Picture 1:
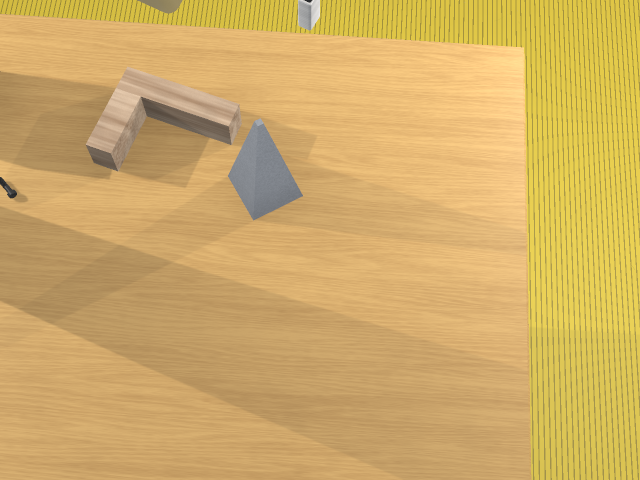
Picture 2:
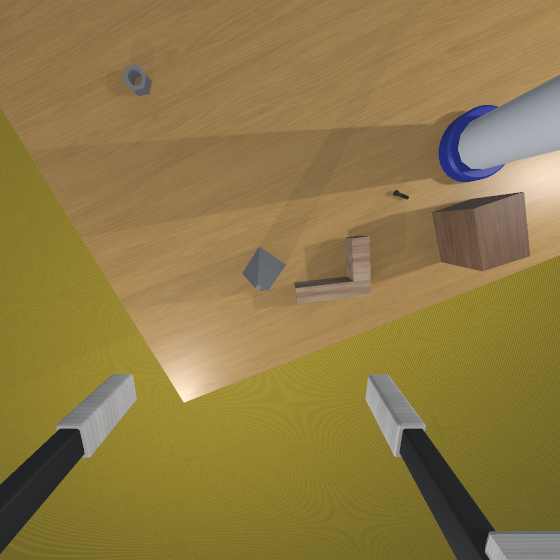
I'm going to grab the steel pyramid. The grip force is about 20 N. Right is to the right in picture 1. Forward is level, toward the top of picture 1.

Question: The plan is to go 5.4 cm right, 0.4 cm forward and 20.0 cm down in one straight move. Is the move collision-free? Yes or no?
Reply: Yes
